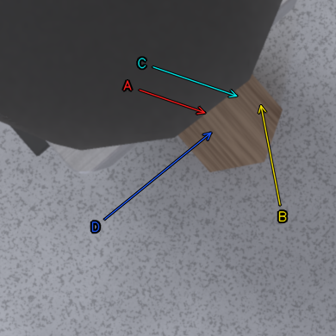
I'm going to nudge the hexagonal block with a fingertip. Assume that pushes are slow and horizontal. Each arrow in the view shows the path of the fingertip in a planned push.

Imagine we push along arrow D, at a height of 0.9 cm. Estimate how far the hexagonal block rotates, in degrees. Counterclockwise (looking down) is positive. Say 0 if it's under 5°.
0
